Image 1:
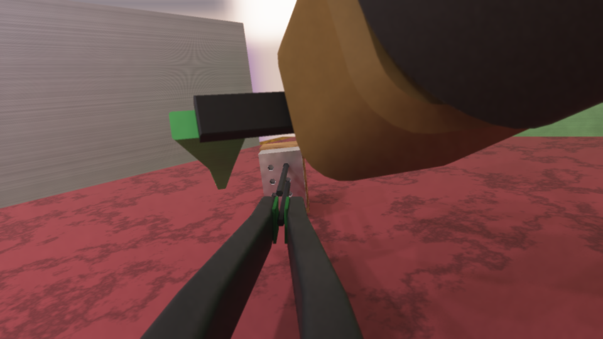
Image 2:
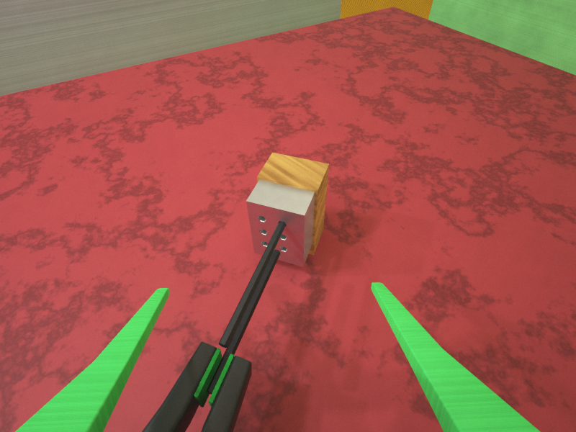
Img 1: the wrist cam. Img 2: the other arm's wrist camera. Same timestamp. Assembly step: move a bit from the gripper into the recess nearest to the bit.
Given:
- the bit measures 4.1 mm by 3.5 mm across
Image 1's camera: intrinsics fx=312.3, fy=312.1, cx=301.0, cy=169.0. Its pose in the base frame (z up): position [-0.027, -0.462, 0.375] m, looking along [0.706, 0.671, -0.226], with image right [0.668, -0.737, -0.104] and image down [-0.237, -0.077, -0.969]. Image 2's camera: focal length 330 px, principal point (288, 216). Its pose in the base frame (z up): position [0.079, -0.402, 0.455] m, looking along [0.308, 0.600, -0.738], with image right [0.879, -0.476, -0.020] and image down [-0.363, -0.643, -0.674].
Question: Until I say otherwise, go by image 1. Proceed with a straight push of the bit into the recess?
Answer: No. Turn the bit 6° counterclockwise, as seen from its back end. Then guide it straight in.
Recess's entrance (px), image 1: (287, 180)
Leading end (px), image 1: (287, 183)
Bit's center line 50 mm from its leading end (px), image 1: (283, 208)
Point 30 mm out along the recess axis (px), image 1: (285, 192)
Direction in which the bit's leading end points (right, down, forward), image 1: [0.01, -0.23, 0.97]
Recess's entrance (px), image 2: (282, 237)
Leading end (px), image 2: (277, 251)
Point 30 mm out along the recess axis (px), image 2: (261, 283)
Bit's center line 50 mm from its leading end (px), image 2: (234, 342)
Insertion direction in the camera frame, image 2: [0.34, -0.70, 0.63]
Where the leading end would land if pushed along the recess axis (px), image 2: (283, 237)
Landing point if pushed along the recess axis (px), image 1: (288, 179)
